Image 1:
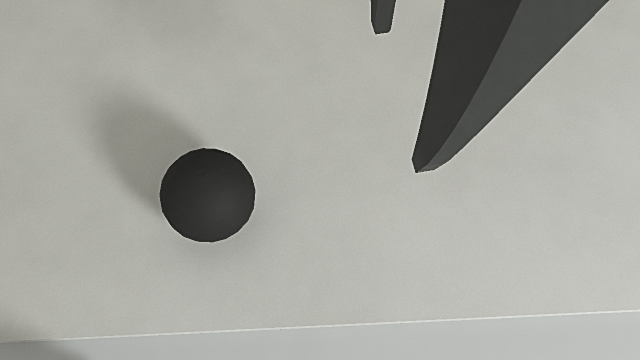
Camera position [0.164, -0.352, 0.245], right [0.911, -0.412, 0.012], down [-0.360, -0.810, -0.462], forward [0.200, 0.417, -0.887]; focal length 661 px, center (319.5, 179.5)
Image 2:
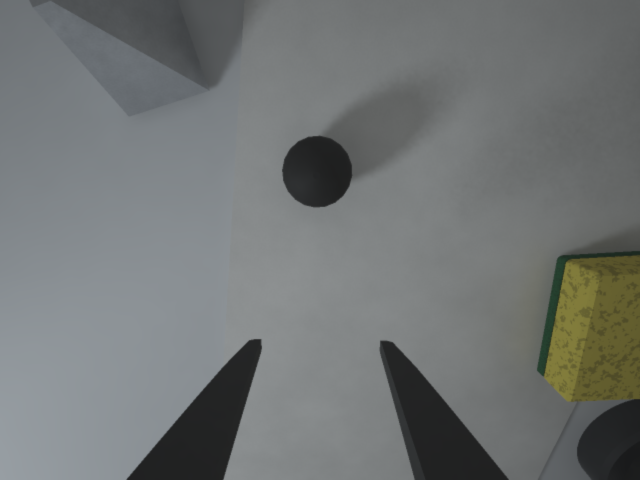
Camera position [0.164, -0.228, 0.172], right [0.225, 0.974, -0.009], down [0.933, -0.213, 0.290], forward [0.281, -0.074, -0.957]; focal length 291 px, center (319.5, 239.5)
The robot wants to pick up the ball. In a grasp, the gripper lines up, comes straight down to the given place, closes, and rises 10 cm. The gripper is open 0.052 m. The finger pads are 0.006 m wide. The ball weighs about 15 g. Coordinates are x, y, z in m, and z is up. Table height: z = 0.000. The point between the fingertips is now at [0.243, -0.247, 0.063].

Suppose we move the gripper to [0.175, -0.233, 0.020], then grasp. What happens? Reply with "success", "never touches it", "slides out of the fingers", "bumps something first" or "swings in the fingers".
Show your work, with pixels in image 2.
Open fingertips: [268, 174] and [370, 175]
Their height above the table: 0.020 m
Way in: clear.
The fingers overlap it by 0.016 m from their tips.
Width at the pads: 0.034 m
Once gripped, the pads press on it about 10° from head-on.
Weight: about 15 g
Center of mass: [317, 172], 0.001 m horizontally from the middle of where it's gripped
The pads can hold that.
Answer: success

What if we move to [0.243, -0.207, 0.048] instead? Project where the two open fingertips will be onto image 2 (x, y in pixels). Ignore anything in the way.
[348, 307] and [456, 309]

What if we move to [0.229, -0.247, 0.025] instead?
[268, 277] and [362, 279]
